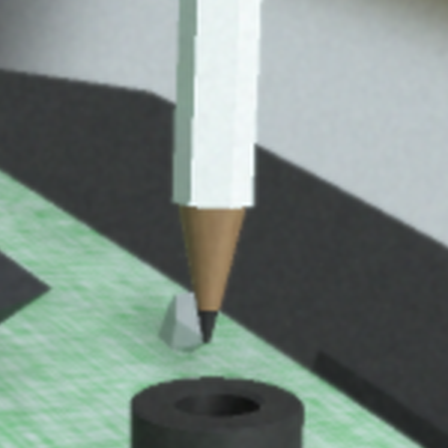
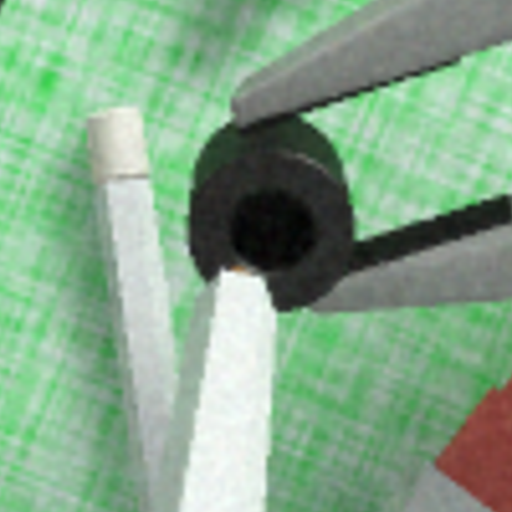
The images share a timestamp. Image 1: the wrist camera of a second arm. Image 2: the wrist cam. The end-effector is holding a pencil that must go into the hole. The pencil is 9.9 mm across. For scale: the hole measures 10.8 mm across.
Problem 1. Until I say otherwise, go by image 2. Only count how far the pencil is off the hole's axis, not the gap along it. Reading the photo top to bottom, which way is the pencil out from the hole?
Toward the bottom
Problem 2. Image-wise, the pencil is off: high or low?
Low
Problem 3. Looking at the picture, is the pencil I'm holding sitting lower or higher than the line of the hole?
lower
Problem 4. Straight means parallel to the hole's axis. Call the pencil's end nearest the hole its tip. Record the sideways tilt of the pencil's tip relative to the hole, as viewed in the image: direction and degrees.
Right, 2.0°
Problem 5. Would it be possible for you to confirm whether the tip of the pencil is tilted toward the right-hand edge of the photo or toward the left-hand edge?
It is tilted toward the right-hand edge.
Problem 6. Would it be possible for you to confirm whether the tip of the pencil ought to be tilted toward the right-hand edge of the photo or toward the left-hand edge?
It ought to be tilted toward the left-hand edge.
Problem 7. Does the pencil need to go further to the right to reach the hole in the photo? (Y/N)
Y
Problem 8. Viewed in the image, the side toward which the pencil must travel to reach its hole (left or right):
Right
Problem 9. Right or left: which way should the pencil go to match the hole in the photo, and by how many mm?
Right, 4.0 mm
